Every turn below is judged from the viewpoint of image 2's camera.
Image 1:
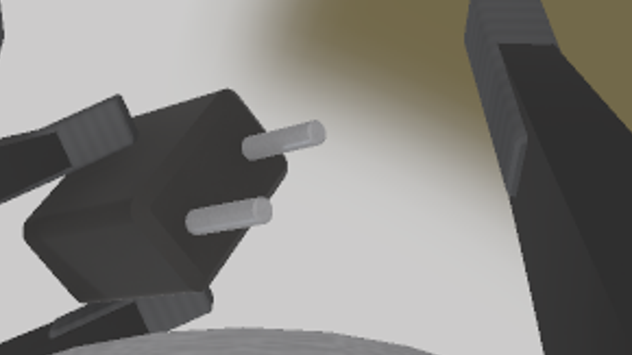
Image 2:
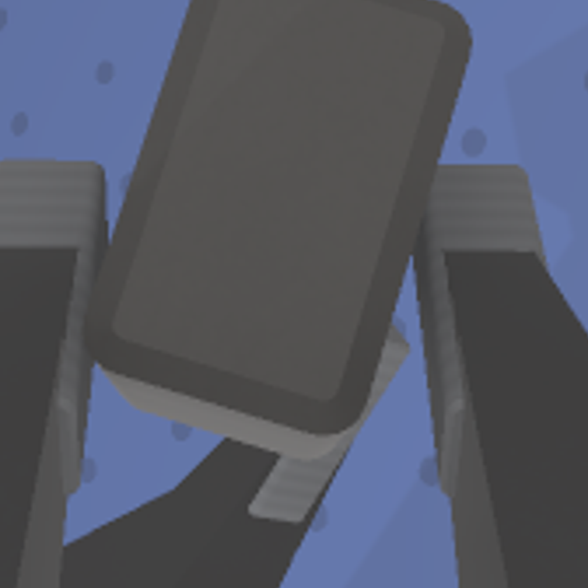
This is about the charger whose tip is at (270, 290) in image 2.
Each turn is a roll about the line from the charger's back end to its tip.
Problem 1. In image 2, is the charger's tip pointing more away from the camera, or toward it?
Away
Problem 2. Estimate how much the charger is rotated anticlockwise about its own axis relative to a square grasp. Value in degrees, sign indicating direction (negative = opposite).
-17
